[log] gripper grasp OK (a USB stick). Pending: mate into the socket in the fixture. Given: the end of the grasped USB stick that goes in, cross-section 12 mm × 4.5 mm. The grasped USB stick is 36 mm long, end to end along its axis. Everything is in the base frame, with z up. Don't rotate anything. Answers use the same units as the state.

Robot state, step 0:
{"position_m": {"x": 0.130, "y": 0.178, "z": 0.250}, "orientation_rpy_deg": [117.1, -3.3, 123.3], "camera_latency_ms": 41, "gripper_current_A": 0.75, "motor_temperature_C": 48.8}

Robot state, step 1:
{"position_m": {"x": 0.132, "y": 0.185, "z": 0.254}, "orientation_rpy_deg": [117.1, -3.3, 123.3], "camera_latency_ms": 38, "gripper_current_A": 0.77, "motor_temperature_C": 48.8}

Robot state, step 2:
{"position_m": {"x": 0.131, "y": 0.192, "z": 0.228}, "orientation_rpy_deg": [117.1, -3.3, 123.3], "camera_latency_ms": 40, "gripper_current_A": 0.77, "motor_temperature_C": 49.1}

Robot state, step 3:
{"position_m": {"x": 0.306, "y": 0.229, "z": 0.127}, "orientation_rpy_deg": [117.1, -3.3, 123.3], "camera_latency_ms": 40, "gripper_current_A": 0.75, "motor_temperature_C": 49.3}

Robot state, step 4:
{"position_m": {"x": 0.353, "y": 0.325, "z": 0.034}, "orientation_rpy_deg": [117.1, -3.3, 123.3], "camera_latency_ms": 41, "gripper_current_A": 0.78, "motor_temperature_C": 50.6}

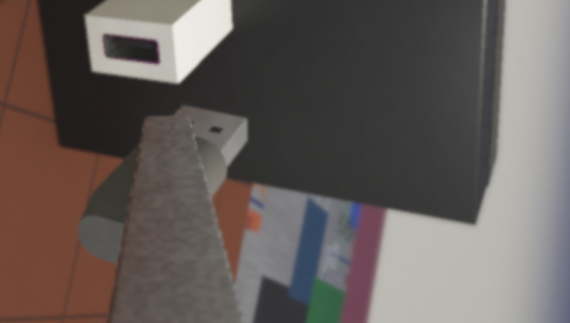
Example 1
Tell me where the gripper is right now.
{"x": 0.353, "y": 0.325, "z": 0.034}
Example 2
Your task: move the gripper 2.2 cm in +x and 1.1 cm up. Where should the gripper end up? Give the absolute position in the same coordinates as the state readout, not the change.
{"x": 0.375, "y": 0.325, "z": 0.045}
